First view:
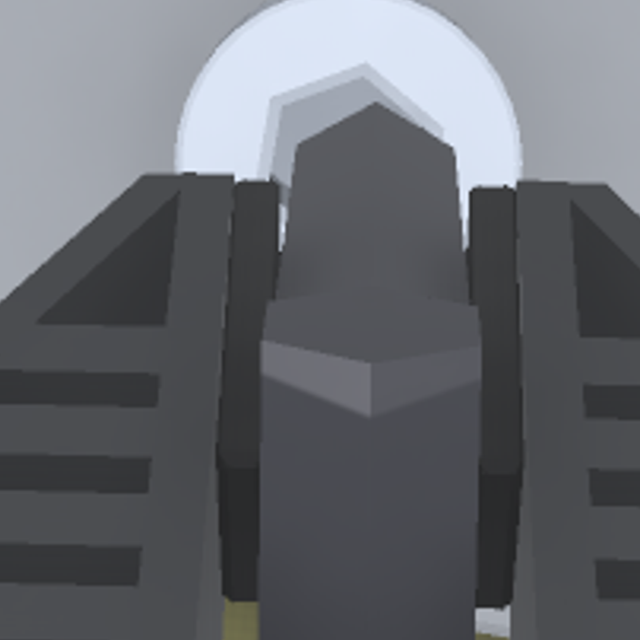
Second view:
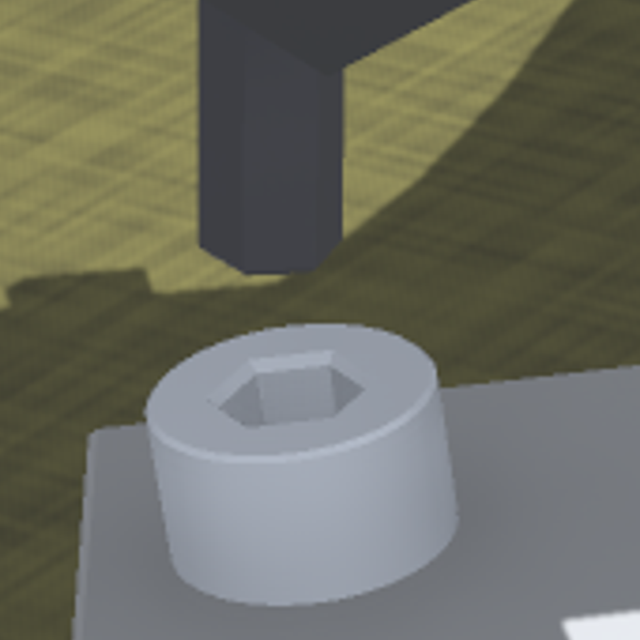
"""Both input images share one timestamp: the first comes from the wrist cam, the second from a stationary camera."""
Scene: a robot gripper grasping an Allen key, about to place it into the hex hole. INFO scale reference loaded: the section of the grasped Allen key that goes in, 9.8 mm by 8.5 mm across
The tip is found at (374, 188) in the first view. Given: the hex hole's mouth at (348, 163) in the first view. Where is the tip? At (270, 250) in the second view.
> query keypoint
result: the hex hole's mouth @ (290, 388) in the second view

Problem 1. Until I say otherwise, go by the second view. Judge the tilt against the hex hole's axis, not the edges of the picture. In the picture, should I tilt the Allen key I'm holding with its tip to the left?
No
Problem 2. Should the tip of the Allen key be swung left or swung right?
It should be swung right.
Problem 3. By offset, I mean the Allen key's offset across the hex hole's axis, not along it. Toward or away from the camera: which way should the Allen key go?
Toward the camera
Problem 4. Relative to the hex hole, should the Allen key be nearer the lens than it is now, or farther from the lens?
Nearer
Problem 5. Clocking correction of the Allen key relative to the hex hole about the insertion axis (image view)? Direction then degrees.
CW 9 deg
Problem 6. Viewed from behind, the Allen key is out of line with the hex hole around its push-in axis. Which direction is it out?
Counterclockwise
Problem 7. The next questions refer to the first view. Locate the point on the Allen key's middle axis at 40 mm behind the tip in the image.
(369, 456)
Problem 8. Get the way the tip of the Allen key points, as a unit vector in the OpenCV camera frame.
[0.03, -0.12, 0.99]
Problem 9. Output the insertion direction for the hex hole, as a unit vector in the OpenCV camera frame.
[0.00, 0.03, 1.00]
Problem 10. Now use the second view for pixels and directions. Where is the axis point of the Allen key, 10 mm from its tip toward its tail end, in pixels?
(271, 116)
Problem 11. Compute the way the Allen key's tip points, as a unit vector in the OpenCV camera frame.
[-0.08, 0.86, 0.50]
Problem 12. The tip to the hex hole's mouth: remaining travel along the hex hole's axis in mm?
9.9 mm
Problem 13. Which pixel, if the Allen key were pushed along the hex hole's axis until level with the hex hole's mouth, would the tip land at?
(291, 379)
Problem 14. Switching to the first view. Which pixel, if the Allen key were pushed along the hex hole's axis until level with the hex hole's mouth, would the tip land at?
(371, 168)
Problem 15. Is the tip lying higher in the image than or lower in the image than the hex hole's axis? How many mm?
lower, 0.3 mm
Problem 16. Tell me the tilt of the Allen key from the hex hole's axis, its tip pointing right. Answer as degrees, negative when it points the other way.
1
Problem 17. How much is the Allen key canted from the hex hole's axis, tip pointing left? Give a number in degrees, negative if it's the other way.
-1
